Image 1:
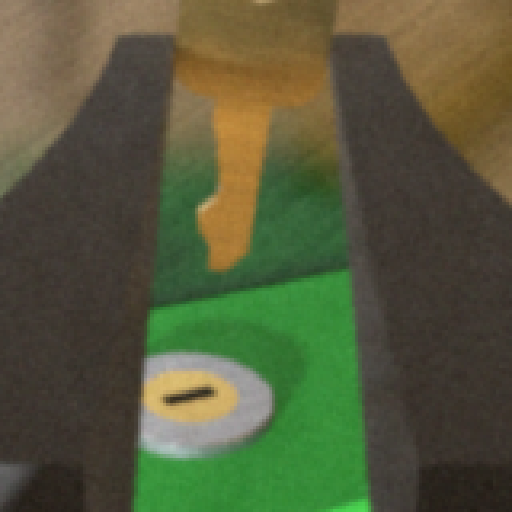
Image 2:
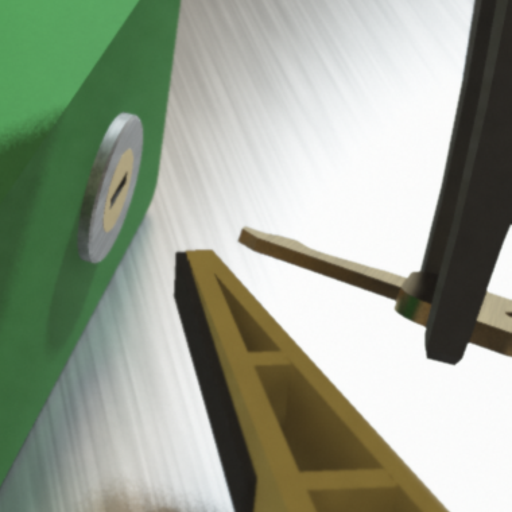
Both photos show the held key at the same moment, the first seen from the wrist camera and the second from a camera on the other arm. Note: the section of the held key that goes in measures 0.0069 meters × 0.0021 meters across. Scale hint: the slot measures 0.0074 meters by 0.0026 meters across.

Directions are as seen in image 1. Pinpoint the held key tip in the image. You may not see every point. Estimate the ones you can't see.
[216, 266]
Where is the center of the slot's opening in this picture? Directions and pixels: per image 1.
[189, 396]
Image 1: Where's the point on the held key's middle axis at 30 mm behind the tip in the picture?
[252, 43]
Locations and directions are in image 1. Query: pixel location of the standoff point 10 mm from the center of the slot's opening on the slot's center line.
[192, 331]
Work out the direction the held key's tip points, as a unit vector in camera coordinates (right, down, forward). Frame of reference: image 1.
[-0.15, 0.94, 0.29]
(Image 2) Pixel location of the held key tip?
[241, 233]
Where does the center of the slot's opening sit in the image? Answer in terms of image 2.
[118, 190]
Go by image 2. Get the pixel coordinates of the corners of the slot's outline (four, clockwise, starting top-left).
[127, 169], [125, 183], [109, 212], [110, 198]
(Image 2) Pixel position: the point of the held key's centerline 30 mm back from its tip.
[455, 307]
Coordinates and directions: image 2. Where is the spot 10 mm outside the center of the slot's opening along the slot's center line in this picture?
[182, 208]
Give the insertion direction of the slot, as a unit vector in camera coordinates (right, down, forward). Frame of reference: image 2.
[-0.91, -0.28, 0.31]
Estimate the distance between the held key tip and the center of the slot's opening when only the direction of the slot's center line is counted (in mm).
19.5 mm
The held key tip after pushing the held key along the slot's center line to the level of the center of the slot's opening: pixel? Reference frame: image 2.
[112, 197]
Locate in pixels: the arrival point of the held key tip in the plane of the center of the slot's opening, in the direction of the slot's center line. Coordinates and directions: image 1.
[209, 394]
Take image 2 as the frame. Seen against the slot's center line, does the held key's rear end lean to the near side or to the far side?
near side
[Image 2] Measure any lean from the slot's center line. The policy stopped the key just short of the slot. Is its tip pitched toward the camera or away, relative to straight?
Its tip is pitched away from the camera.
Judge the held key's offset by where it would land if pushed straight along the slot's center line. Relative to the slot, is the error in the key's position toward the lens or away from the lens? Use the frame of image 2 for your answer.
Toward the lens
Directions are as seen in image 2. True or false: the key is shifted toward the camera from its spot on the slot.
True
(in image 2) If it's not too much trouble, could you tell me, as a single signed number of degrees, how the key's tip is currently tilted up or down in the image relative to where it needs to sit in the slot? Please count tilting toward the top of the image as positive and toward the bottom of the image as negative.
+3.6°
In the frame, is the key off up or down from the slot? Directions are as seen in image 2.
down
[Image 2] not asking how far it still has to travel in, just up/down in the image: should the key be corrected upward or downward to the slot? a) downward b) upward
b
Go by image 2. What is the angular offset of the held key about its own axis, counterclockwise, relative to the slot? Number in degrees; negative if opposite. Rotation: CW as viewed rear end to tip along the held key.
-28.4
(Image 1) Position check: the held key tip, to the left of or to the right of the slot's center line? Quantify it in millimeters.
right, 2.7 mm
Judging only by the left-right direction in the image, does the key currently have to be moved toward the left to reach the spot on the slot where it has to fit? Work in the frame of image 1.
Yes
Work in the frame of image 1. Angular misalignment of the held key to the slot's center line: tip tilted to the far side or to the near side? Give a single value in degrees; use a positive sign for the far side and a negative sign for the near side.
-2.5
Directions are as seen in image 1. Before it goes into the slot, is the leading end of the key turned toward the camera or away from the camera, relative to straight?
toward
